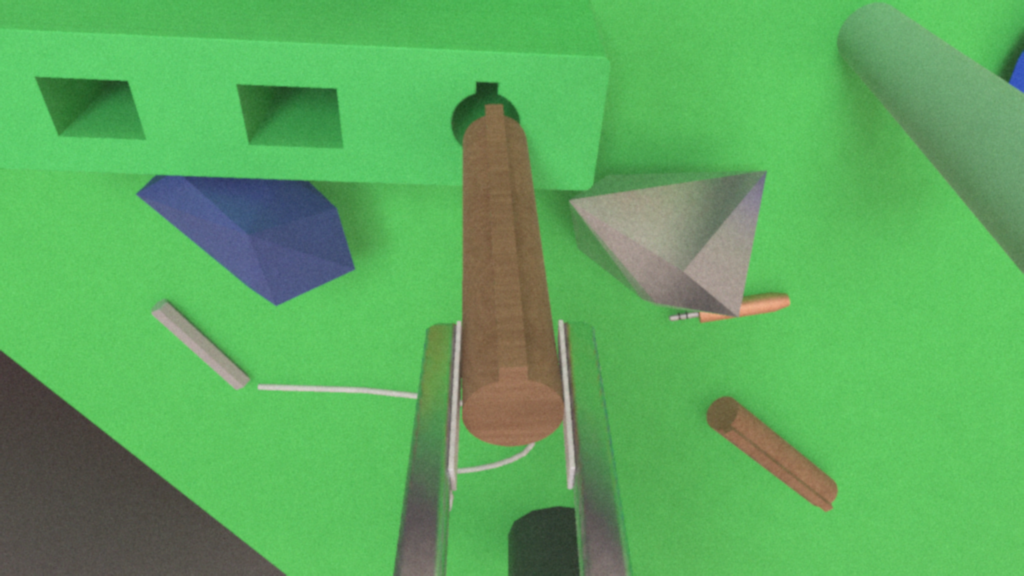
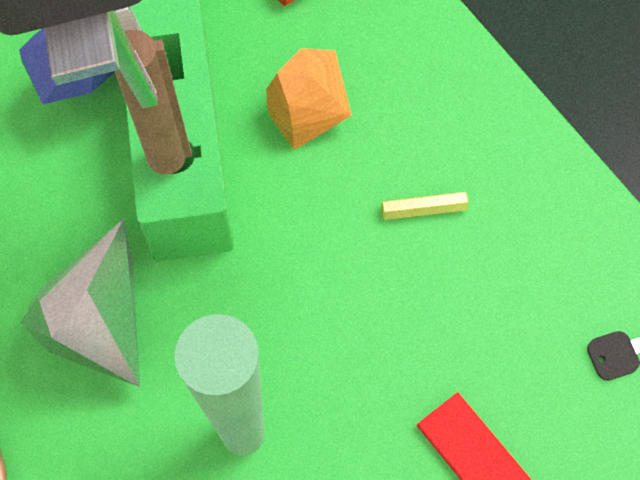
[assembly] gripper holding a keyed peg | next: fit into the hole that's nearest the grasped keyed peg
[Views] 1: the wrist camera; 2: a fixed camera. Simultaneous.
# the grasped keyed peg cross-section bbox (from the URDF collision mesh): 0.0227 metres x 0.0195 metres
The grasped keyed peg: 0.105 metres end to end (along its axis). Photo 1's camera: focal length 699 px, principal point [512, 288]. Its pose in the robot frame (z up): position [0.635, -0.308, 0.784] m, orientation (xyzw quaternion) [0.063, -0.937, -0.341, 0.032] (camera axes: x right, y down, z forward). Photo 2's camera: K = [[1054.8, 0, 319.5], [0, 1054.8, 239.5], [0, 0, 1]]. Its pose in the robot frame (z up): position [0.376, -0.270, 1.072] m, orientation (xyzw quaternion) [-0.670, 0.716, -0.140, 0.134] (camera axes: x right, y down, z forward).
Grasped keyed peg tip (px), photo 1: [494, 144]
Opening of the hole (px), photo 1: [485, 125]
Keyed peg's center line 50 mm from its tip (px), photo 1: [501, 242]
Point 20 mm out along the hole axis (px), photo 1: [484, 158]
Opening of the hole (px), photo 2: [174, 154]
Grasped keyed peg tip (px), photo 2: [166, 156]
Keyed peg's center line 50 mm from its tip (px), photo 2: [151, 111]
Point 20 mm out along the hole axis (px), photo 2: [168, 136]
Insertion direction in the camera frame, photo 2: [0.00, 0.38, 0.93]
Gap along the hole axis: 5 mm
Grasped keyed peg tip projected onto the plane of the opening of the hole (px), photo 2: [167, 160]
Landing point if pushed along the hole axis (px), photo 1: [494, 137]

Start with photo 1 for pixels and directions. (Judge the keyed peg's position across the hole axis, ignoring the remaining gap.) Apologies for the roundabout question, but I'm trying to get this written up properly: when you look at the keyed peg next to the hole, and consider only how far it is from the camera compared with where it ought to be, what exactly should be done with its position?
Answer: Move it closer to the camera

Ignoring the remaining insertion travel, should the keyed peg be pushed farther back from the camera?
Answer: No.

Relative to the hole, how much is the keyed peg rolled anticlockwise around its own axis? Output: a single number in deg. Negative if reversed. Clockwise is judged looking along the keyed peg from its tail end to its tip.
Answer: 4

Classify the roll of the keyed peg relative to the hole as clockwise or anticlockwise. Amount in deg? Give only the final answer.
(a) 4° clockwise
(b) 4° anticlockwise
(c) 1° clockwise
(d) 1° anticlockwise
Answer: b

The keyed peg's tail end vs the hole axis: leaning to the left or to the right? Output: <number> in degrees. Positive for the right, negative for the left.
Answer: 2

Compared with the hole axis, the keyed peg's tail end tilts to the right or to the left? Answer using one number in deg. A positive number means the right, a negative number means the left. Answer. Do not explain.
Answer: 2
